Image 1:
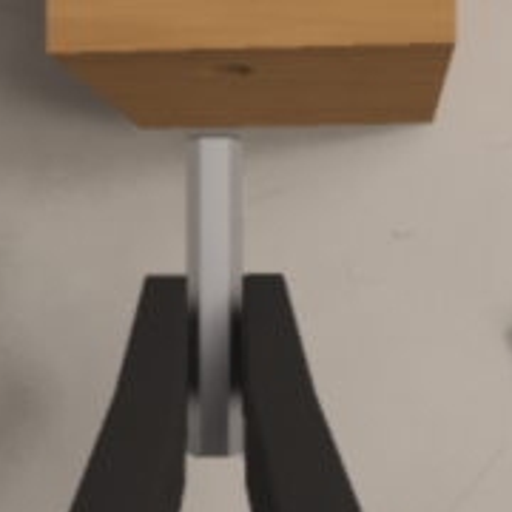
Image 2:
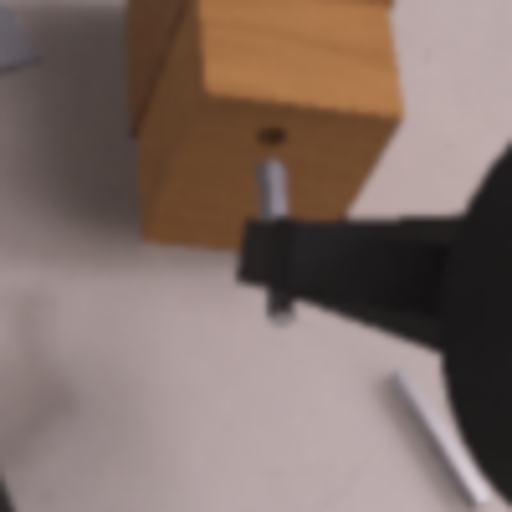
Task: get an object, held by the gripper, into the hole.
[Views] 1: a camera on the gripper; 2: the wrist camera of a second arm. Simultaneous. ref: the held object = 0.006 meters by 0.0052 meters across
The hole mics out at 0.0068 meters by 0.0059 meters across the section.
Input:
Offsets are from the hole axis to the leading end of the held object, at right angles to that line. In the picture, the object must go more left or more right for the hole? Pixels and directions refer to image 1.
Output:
More right

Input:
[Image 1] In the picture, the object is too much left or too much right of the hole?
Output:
Too much left
